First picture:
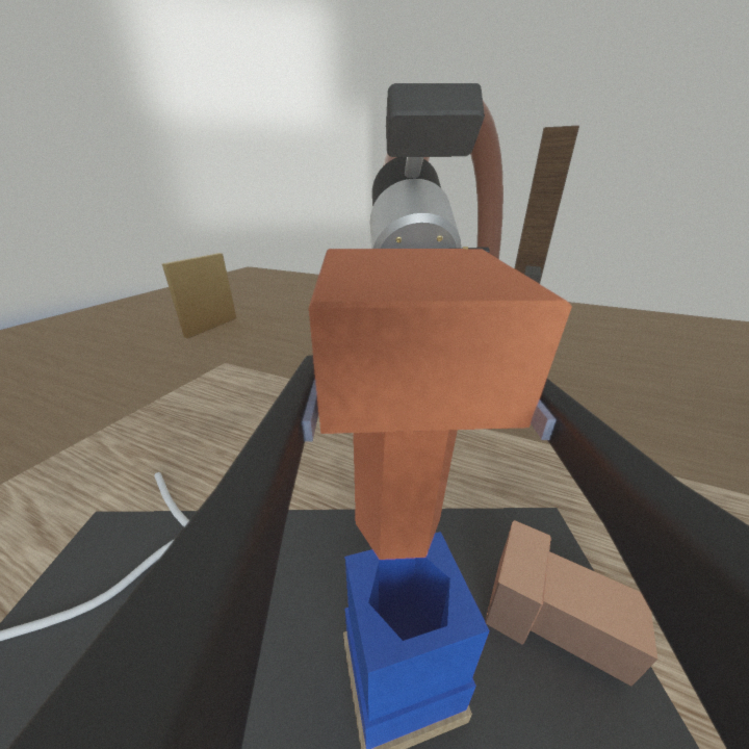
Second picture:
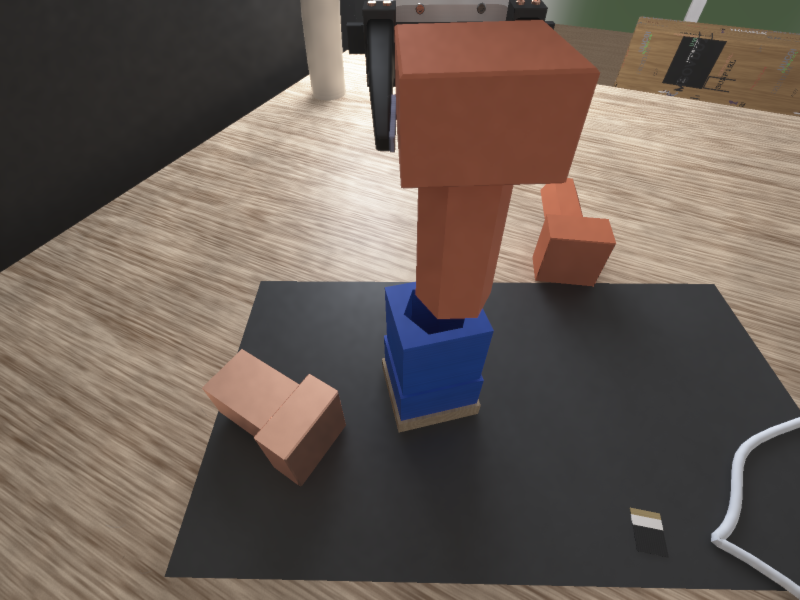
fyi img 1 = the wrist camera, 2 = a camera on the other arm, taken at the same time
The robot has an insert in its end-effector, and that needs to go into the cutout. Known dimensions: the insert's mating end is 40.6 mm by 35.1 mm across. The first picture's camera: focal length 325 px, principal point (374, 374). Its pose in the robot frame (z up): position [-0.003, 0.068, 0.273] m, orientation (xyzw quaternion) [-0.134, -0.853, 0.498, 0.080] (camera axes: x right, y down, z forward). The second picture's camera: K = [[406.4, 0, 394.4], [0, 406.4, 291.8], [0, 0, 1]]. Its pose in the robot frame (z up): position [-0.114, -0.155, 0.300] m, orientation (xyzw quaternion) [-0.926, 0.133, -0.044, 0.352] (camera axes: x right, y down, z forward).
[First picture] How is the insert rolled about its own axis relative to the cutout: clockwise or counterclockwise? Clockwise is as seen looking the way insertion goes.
clockwise
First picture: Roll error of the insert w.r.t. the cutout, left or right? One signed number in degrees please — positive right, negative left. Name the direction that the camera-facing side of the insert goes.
-12
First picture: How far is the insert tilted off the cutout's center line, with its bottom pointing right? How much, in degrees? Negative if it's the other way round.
-1
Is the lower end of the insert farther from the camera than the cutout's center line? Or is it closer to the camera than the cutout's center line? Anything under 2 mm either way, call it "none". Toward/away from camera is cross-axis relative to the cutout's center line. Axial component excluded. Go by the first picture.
farther
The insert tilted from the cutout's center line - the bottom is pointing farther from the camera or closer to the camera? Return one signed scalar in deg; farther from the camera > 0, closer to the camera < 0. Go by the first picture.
+3
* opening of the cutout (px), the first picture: (410, 590)
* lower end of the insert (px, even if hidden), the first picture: (397, 522)
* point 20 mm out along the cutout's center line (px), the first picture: (413, 566)
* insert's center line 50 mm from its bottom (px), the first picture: (404, 447)
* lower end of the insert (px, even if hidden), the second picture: (453, 295)
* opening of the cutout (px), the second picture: (436, 308)
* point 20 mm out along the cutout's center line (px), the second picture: (438, 286)
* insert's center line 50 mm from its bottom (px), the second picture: (462, 218)
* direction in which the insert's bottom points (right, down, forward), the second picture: [0.02, 0.70, 0.72]
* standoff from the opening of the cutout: 30 mm
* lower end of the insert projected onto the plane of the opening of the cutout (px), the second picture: (448, 327)
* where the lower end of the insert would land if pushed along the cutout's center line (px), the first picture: (395, 559)
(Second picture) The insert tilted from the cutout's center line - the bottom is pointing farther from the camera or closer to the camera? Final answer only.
closer
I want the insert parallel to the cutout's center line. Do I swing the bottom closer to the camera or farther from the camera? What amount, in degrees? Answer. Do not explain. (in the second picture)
farther, 3°
